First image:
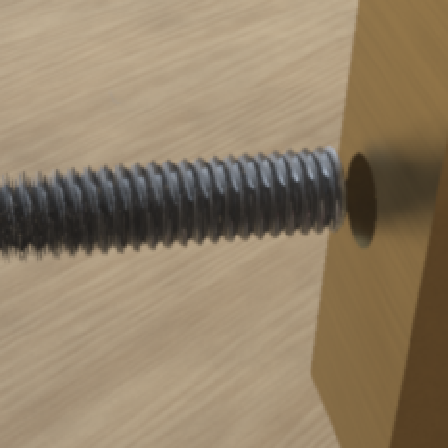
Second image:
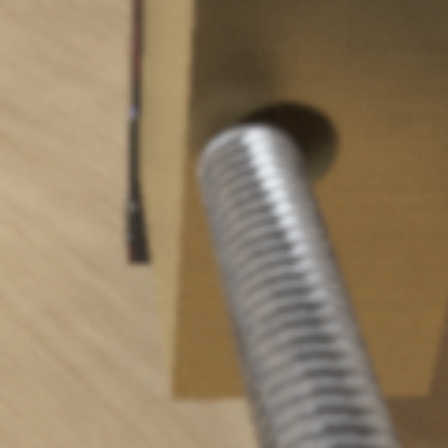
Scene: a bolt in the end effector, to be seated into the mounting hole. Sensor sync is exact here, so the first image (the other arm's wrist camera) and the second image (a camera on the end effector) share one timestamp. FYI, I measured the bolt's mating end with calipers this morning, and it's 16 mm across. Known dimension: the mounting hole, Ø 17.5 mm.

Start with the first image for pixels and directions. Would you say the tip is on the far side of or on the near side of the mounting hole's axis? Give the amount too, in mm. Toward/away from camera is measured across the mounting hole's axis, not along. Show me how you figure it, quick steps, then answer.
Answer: The first image: tip at [334, 189], mounting hole at [360, 200]
The second image: tip at [249, 166], mounting hole at [281, 150]
Let g be the gap along the axis, d the offset away from the first image's camera, and s the offset downward in the first image
s ≈ -2.4 mm
In the first image it looks 4.6 mm out along the axis: 0.95 g + 0.31 d = 4.6
In the second image it looks -5.2 mm across the axis (right is positive): -0.97 d + 0.25 s = -5.2
Solving: g = 3.3 mm, d = 4.7 mm
Answer: 4.7 mm to the far side
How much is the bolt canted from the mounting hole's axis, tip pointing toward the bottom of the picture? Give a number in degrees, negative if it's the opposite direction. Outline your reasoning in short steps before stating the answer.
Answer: Tip at [334, 189]
50 mm back along its center line: [56, 214]
If it were straight, that would be at [55, 206]
The difference has a component of 7.6 px toward the bottom of the picture
At about 5.87 px/mm, that's 7.6 / 5.87 = 1.3 mm
Its tail end leans asin(1.3 / 50) = 1° that way, so its tip points toward the top of the picture
Answer: -1
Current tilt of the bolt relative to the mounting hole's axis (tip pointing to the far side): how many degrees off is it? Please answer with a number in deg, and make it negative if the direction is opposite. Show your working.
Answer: If it were straight, the bolt would be seen about 73° from end-on
It's seen about 73° from end-on
Its tail end leans 73 - 73 = 0°
Answer: 0
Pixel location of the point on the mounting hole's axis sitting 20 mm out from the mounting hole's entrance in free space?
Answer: [252, 208]
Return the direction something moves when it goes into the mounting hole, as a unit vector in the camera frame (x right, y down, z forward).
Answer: [0.96, -0.08, 0.28]
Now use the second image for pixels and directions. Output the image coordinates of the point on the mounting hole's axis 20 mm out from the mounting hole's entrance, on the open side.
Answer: [306, 232]
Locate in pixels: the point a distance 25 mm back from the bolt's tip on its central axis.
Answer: [280, 278]
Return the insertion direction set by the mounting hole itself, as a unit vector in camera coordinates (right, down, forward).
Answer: [-0.01, -0.57, 0.82]
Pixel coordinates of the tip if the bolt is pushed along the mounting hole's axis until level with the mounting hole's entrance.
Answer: [246, 154]
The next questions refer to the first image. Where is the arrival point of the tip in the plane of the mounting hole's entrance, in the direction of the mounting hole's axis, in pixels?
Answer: [351, 188]
